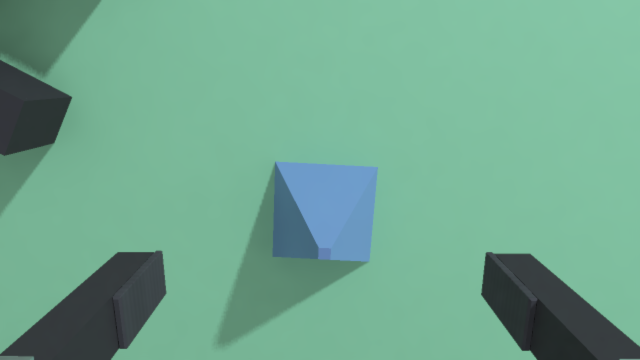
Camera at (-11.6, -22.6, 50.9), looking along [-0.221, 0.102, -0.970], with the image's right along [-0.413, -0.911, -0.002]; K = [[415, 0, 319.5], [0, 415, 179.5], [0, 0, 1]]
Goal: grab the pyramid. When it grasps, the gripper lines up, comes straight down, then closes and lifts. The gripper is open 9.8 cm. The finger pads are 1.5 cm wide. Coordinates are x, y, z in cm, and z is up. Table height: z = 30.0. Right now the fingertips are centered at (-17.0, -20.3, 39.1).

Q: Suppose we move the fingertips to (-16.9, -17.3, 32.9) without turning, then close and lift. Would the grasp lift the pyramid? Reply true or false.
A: true

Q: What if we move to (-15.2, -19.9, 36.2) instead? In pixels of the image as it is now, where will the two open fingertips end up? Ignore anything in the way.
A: (161, 200) and (426, 201)

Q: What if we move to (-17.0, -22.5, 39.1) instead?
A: (227, 245) and (550, 246)

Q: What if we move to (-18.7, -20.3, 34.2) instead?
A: (226, 253) and (452, 254)

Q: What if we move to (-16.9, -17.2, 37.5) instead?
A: (105, 282) and (381, 284)

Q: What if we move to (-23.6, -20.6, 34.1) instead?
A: (281, 339) and (493, 340)

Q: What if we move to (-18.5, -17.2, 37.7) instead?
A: (126, 322) and (400, 324)
